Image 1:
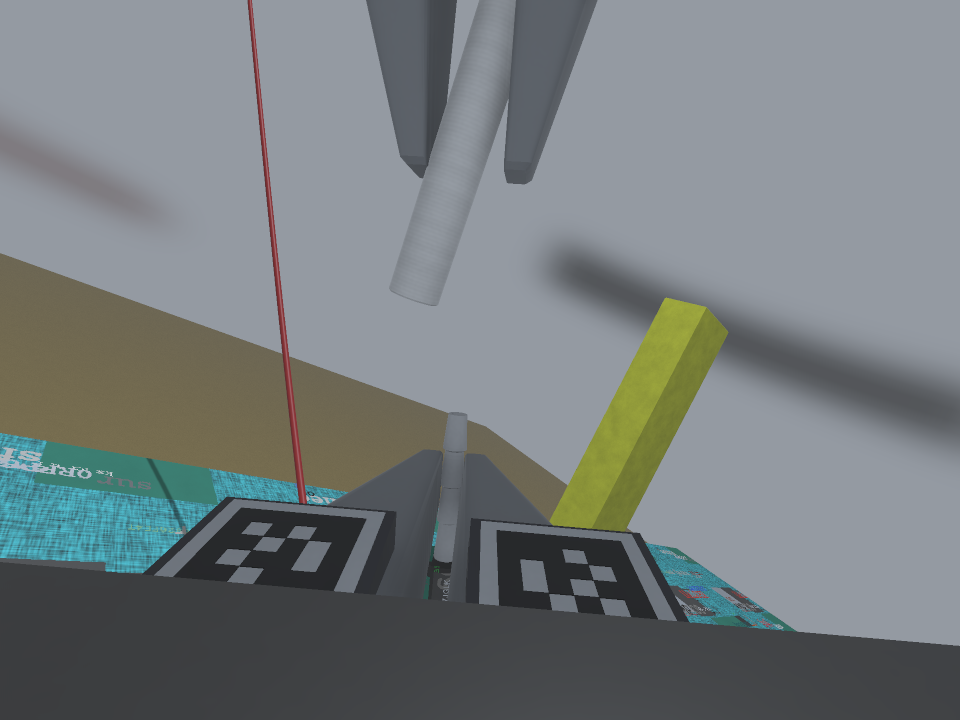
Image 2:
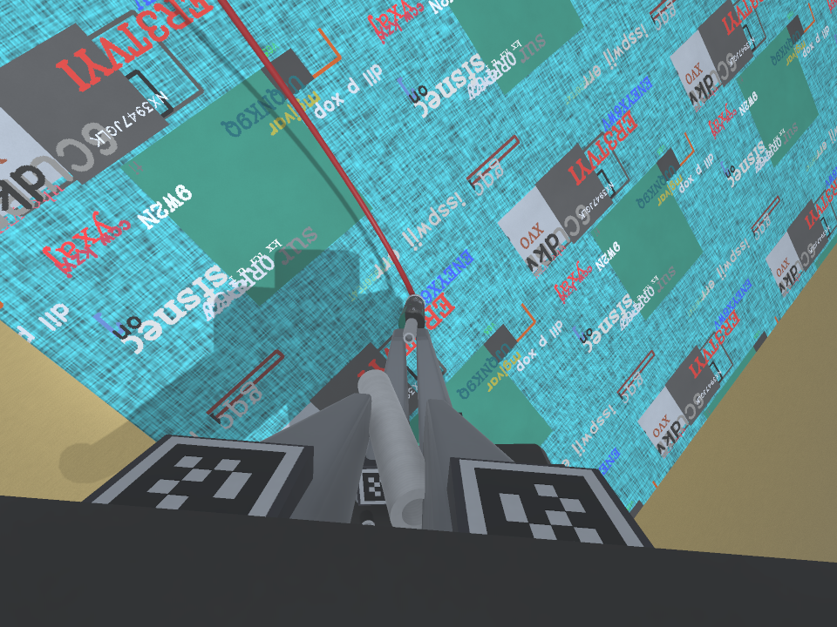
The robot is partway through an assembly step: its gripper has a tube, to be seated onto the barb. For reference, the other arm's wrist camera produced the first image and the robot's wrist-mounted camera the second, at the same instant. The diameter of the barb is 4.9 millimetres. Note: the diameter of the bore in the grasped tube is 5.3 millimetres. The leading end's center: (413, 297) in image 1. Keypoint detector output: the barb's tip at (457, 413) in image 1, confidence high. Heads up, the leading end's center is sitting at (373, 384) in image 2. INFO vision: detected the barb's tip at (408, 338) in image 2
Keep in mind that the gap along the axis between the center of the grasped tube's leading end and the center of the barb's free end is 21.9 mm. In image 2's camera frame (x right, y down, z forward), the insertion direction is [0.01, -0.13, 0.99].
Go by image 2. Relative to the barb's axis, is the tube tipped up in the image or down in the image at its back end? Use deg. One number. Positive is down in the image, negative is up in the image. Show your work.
Leading end at (373, 384)
50 mm back along its center line: (416, 508)
If it were straight, that would be at (336, 479)
The difference has a component of 36.0 px down in the image
At about 5.63 px/mm, that's 36.0 / 5.63 = 6.4 mm
Its back end leans asin(6.4 / 50) = 7° that way, so its leading end points up in the image
=> 7

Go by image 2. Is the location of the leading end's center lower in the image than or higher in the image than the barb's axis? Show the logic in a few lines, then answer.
Leading end at (373, 384), barb at (408, 338)
Gap along the axis ≈ 21.9 mm
Pushed straight on, it lands at (381, 364)
Its miss has a component of 26.1 px down in the image
Scale that way ≈ 2.9 px/mm
Offset = 26.1 / 2.9 = 9.0 mm
=> lower
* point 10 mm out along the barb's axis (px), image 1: (462, 364)
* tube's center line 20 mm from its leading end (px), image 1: (449, 186)
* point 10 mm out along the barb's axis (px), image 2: (407, 344)
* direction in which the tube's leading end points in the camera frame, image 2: [-0.25, -0.26, 0.93]
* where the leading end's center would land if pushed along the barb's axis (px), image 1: (403, 418)

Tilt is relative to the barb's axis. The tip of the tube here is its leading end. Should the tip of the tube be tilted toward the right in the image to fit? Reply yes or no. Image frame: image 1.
yes

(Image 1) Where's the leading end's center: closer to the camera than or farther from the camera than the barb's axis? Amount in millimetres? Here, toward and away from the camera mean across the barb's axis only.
7.9 mm closer
